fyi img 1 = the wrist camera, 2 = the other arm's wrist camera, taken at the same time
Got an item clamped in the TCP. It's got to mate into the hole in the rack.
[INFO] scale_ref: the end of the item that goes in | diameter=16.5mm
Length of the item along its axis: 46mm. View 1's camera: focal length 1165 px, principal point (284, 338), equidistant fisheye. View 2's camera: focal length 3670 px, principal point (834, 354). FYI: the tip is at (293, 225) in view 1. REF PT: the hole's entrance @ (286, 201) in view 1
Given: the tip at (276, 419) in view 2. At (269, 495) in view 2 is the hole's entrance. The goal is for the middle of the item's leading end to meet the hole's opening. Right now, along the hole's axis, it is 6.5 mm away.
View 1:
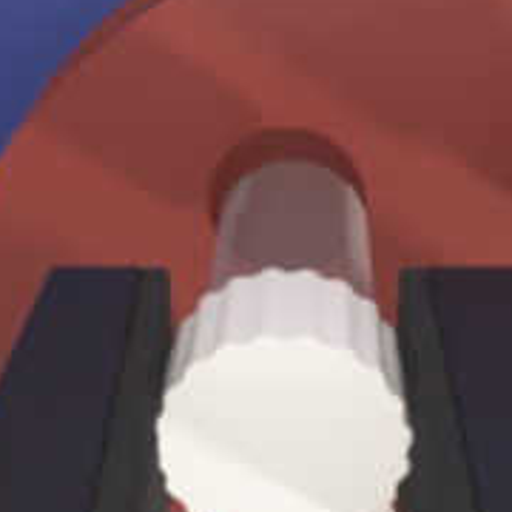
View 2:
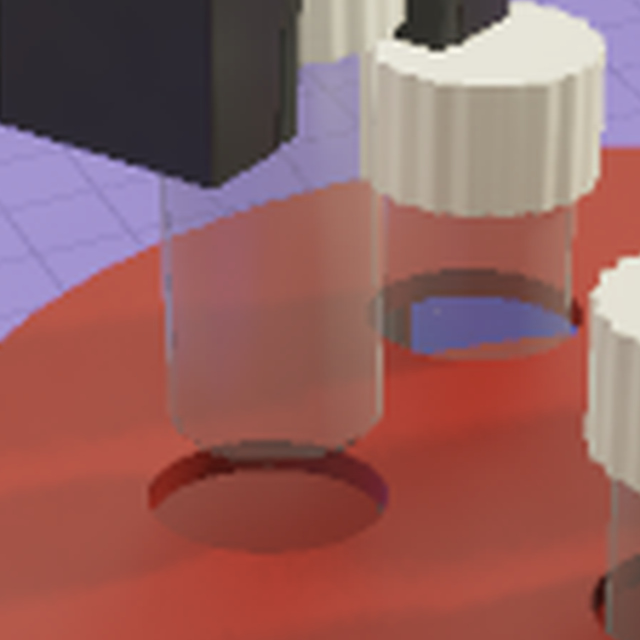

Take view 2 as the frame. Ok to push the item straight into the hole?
Yes. It's lined up and straight, so push it straight in.
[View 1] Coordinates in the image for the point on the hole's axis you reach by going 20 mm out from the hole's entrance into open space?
(286, 276)
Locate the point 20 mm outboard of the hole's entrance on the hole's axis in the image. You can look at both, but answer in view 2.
(269, 265)
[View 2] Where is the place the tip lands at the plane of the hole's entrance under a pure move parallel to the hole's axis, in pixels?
(276, 491)
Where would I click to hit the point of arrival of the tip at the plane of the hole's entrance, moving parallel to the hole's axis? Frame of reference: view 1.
(293, 203)
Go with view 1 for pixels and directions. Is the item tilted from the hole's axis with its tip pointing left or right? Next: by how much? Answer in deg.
right, 1°
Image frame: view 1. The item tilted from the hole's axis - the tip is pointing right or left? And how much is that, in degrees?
right, 1°
